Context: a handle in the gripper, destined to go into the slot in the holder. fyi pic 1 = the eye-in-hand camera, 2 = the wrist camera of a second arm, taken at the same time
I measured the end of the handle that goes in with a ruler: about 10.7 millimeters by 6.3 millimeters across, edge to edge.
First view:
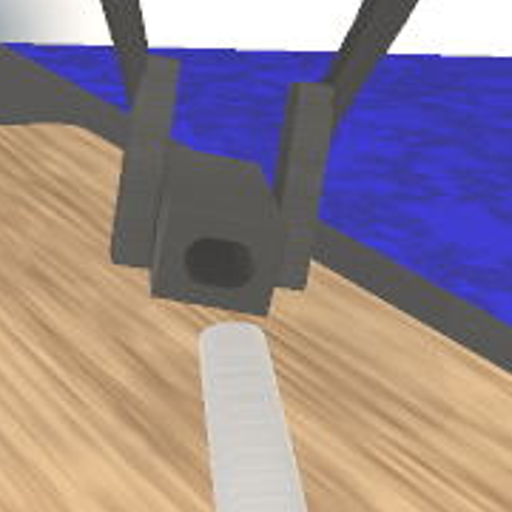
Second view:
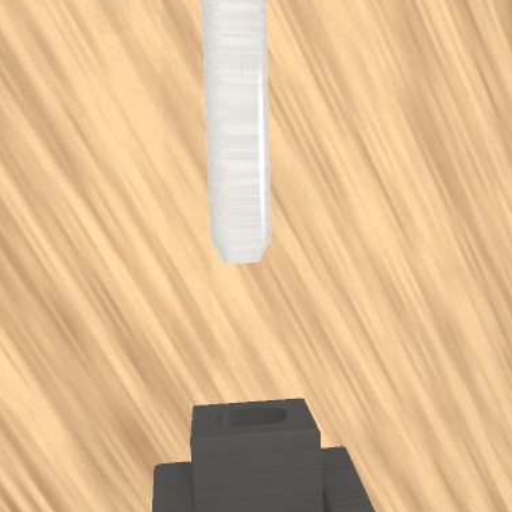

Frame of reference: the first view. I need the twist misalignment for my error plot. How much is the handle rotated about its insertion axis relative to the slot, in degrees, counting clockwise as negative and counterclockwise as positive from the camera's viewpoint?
15°
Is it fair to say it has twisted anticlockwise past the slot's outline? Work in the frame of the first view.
Yes
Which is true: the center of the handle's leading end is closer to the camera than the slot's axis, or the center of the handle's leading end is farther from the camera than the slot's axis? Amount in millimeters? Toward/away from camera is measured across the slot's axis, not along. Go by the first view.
farther, 3 mm
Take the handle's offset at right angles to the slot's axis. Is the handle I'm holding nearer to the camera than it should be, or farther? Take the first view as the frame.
It's farther than it should be.
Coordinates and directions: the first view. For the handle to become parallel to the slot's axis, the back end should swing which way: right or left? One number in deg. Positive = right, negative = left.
+2
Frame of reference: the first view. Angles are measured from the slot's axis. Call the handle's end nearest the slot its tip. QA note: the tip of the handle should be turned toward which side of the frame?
Left
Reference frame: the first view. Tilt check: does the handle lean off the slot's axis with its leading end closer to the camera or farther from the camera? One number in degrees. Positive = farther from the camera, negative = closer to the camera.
+1
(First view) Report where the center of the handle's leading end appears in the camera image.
x=230, y=333
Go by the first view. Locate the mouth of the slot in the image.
x=220, y=263
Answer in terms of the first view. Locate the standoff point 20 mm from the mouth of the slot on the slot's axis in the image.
x=230, y=301
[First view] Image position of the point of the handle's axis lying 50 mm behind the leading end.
x=255, y=478
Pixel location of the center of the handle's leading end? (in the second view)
x=241, y=262
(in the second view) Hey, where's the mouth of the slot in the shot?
x=251, y=416
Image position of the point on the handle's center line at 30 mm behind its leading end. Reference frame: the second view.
x=236, y=80
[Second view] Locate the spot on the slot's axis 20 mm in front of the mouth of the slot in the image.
x=245, y=306
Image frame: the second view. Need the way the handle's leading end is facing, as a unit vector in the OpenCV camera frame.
[0.03, 0.98, 0.19]
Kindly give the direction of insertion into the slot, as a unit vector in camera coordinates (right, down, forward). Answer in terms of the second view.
[0.06, 0.98, 0.19]
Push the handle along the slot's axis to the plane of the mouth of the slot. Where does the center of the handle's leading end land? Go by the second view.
x=250, y=411
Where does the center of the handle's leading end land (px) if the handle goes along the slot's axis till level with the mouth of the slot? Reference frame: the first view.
x=216, y=278
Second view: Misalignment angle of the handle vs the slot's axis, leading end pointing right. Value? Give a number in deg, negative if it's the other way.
-2
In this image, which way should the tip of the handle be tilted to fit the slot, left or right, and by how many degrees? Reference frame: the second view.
Right, 2 degrees
